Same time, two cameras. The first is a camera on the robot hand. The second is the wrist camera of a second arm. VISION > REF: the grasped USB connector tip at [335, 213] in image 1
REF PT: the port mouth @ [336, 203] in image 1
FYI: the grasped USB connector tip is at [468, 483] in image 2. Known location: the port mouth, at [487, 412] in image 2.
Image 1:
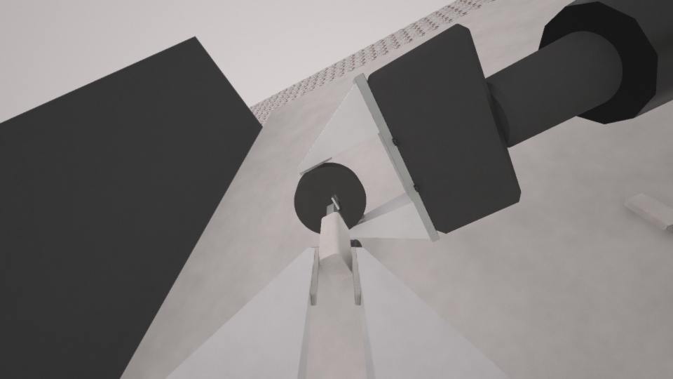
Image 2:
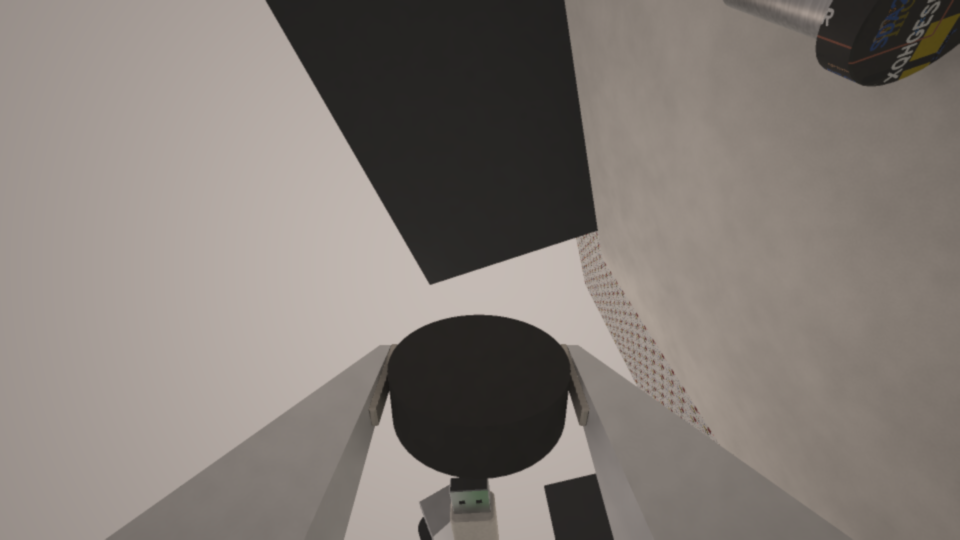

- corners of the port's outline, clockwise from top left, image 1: [329, 197], [335, 194], [344, 209], [337, 212]
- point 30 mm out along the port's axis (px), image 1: [340, 222]
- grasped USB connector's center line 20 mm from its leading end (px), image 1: [335, 234]
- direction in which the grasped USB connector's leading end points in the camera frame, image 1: [-0.01, -0.41, 0.91]
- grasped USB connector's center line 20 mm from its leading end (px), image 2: [474, 520]
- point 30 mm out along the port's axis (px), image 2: [486, 489]
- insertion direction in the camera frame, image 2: [0.00, -0.94, -0.35]
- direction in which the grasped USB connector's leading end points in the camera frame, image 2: [-0.08, -0.89, -0.45]
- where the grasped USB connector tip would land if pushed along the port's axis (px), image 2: [467, 412]
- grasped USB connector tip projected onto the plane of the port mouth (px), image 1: [332, 196]
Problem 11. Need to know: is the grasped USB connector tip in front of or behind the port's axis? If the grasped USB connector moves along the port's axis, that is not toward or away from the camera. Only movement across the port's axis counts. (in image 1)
in front
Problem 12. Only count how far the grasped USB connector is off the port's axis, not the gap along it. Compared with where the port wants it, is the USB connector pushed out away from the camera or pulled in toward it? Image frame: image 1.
Pulled in
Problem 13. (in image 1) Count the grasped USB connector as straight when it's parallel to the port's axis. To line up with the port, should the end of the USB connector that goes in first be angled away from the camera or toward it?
away
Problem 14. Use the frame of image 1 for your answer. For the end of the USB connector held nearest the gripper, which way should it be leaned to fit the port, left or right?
right
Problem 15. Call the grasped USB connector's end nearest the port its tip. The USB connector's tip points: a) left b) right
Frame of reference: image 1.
b
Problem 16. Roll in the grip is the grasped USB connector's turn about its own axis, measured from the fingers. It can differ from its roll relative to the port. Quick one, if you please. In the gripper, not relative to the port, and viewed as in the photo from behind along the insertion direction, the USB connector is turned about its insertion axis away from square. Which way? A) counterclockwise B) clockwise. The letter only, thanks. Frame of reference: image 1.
A
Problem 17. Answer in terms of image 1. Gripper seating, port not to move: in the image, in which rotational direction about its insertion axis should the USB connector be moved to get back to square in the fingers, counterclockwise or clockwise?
Clockwise
